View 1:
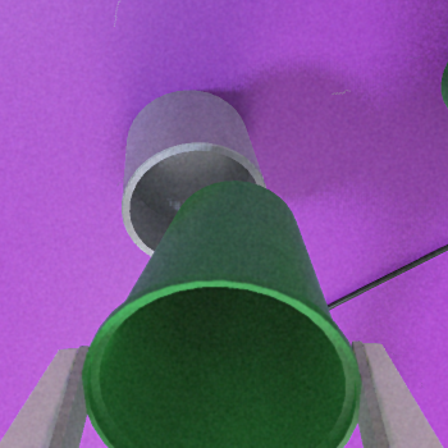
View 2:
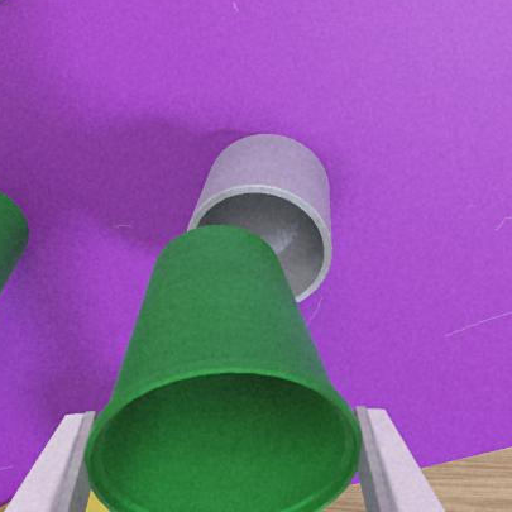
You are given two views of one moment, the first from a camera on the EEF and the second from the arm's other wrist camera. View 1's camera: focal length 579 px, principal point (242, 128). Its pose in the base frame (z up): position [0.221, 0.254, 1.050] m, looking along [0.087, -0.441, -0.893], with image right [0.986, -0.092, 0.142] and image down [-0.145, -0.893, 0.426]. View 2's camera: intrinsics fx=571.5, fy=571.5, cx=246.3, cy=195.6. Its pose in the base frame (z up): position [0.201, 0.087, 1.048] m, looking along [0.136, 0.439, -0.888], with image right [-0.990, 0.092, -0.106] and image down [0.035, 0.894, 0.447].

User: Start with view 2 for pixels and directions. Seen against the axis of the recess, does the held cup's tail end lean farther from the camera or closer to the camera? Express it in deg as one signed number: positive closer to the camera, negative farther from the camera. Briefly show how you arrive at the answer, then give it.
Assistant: If it were straight, the held cup would be seen about 36° from end-on
It's seen about 39° from end-on
Its tail end leans 39 - 36 = 3° farther from the camera, so its tip points closer to the camera
Answer: -3
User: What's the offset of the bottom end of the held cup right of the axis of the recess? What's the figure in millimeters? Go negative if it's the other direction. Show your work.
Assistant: Tip at (217, 278), recess at (257, 251)
Gap along the axis ≈ 13.7 mm
Pushed straight in, it lands at (224, 248)
Its miss has a component of 32.6 px left
Scale that way ≈ 3.76 px/mm
Offset = 32.6 / 3.76 = 8.7 mm
Answer: -8.7
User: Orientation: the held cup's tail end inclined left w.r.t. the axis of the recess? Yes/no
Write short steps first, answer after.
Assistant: Tip at (217, 278)
50 mm back along its center line: (225, 464)
If it were straight, that would be at (171, 449)
The difference has a component of 55.9 px right
At about 5.91 px/mm, that's 55.9 / 5.91 = 9.5 mm
Its tail end leans asin(9.5 / 50) = 11° that way, so its tip points left
Answer: no
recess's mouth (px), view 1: (196, 208)
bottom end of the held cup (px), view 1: (235, 237)
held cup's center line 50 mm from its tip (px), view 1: (220, 397)
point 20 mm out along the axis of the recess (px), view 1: (202, 255)
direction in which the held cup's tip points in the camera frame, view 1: [0.04, -0.36, 0.93]
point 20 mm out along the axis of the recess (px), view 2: (250, 297)
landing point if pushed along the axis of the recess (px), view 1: (228, 207)
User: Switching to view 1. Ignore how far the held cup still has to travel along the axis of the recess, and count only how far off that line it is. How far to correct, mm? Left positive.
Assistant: 8.6 mm
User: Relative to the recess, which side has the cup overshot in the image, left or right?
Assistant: Right
